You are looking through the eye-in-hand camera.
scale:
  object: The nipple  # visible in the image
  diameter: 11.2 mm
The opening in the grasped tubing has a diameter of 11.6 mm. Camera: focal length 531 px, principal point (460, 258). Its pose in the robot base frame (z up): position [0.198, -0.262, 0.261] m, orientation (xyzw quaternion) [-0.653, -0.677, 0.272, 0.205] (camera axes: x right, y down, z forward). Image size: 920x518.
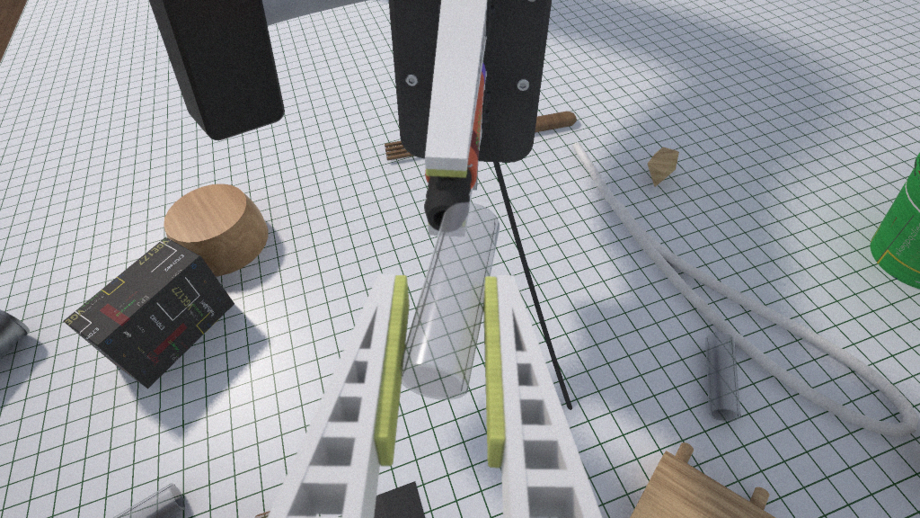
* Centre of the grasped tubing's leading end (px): (471, 222)
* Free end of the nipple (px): (445, 219)
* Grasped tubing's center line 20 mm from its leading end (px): (455, 288)
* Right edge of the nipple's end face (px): (462, 221)
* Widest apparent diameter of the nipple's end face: 36 px
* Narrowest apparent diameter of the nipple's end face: 27 px
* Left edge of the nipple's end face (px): (427, 217)
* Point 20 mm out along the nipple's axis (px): (436, 280)
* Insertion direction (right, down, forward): [0.07, -0.72, 0.69]
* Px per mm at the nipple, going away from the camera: 3.1
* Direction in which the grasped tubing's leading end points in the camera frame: [0.19, -0.75, 0.63]
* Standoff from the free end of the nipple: 1.0 mm
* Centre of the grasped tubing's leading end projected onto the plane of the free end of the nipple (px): (471, 219)
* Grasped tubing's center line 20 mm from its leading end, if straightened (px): (466, 285)
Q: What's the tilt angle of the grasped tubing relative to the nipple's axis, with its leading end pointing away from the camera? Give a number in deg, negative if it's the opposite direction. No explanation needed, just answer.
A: -4.3
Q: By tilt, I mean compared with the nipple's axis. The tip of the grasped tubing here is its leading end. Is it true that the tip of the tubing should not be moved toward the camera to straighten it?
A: Yes
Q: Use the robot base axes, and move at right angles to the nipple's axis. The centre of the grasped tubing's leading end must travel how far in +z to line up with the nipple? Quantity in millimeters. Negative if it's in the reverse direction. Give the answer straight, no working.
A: 0.3
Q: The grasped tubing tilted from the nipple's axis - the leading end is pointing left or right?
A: Right
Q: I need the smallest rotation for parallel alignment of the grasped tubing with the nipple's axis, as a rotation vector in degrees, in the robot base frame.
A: [-1, -3, 7]
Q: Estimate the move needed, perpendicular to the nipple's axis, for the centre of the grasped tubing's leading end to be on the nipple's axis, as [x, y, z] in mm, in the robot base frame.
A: [0.0, -6.5, 0.3]
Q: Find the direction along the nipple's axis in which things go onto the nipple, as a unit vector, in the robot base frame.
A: [-1.00, 0.00, -0.08]
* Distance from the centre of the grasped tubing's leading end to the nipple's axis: 6.5 mm
